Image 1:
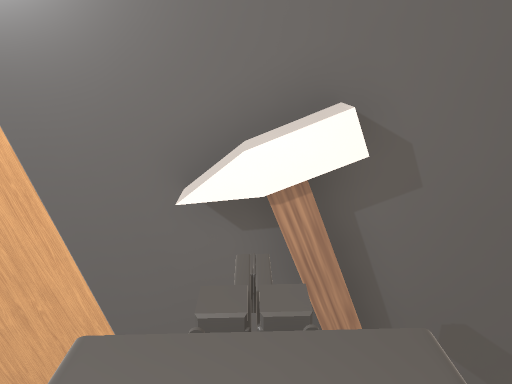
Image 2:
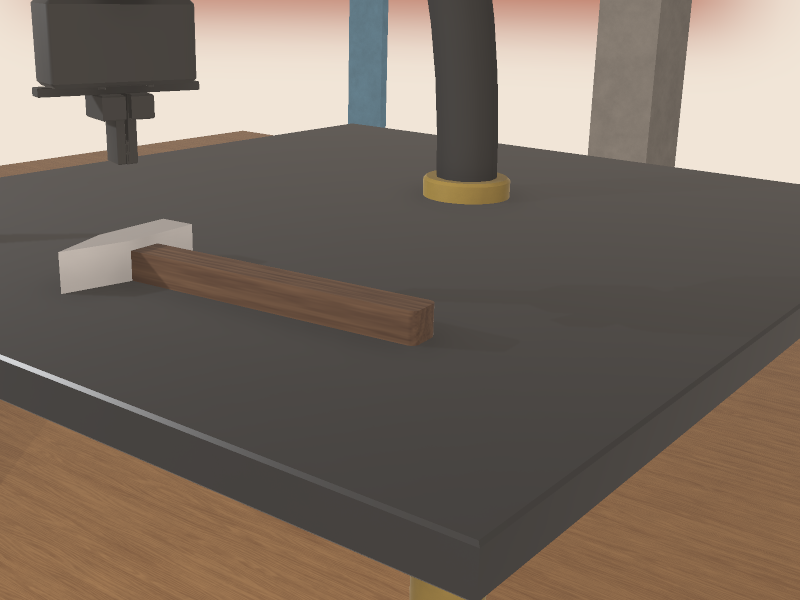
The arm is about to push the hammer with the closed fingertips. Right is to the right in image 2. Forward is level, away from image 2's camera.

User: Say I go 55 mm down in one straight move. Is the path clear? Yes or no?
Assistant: Yes
